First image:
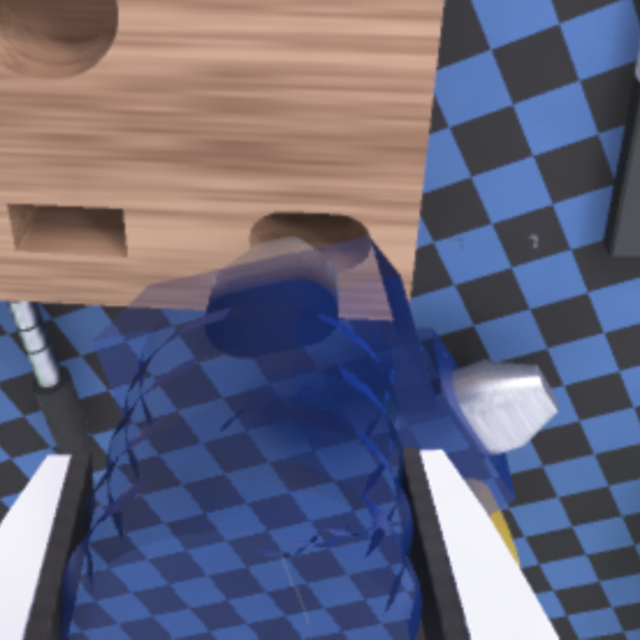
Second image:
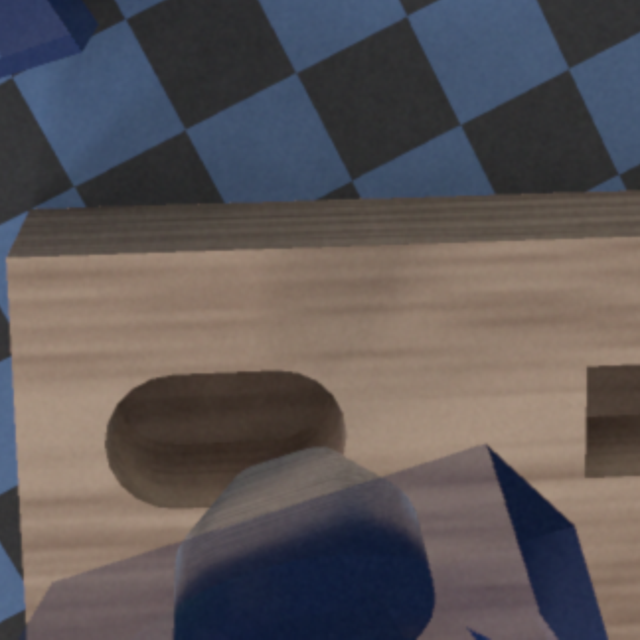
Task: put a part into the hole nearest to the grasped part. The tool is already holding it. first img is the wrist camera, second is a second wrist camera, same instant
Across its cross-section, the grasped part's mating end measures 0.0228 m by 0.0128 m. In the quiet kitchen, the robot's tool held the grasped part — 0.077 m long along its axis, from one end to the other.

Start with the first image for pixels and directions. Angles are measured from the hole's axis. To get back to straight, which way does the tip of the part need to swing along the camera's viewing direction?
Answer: Toward the camera

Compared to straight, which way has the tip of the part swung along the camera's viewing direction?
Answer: Away from the camera

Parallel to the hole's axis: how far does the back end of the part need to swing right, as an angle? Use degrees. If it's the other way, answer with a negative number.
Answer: +0.6

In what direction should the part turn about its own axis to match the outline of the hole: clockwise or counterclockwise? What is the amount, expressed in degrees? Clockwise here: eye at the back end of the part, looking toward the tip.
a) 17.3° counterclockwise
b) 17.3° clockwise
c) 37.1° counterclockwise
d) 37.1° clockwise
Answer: b

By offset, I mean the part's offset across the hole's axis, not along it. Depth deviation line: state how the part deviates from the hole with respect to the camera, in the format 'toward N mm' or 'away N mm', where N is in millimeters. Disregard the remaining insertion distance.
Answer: toward 2.1 mm

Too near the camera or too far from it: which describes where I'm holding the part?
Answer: Too near the camera.

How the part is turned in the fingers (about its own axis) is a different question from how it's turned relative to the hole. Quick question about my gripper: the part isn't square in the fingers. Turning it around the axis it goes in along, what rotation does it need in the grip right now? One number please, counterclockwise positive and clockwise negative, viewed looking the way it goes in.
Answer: -16.7°
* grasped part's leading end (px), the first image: (278, 255)
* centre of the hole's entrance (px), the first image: (310, 242)
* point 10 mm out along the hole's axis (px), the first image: (308, 276)
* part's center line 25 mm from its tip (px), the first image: (268, 335)
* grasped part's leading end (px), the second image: (290, 485)
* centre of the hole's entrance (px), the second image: (226, 439)
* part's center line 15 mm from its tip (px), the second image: (300, 579)
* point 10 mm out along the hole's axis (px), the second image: (228, 478)
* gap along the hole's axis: 0.0072 m
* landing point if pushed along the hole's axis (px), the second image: (286, 457)
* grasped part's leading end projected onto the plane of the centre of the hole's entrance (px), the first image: (280, 231)

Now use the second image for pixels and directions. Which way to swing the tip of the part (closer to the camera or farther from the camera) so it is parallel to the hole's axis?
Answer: farther
